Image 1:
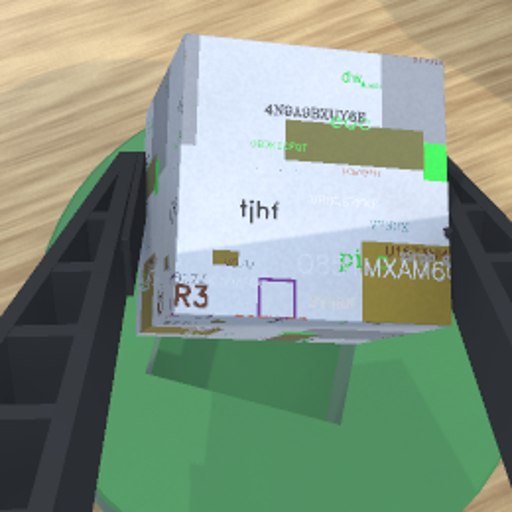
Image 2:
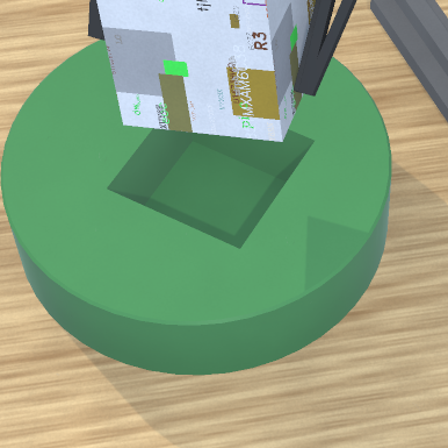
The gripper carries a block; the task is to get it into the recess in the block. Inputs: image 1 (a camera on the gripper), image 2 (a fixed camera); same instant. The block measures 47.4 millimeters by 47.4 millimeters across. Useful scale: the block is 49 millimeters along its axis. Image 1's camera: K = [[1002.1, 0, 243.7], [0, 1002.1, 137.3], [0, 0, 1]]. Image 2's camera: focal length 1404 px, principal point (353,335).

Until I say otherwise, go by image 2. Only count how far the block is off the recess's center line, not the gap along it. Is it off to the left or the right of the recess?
right

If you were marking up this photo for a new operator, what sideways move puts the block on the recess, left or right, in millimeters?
Left, 6.7 mm

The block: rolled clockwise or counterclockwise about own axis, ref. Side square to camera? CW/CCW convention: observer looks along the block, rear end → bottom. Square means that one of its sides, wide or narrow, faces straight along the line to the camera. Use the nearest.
Clockwise

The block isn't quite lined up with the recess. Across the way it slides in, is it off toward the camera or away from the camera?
toward

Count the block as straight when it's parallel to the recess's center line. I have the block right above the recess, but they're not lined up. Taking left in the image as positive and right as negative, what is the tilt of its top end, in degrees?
3°

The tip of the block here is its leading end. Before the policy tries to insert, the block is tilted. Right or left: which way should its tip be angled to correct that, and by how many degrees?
Left, 3 degrees

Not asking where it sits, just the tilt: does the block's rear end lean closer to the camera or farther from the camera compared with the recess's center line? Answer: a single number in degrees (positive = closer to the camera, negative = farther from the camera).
-13

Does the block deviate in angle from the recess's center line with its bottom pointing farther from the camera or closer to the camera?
Closer

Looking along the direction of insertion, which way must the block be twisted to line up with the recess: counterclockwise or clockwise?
clockwise

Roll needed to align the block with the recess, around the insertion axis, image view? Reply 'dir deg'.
cw 14
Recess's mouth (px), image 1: (265,304)
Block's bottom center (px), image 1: (250,227)
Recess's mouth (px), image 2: (212,164)
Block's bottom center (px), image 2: (226,84)
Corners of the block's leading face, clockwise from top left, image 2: (176,32), (324,45), (282,142), (123,125)
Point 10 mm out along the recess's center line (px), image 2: (210,144)
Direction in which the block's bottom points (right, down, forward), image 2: [0.06, 0.70, 0.71]
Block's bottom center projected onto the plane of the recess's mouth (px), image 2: (234,177)
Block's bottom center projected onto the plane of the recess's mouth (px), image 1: (232,291)

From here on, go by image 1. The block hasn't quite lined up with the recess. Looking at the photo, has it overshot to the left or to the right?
It has overshot to the left.
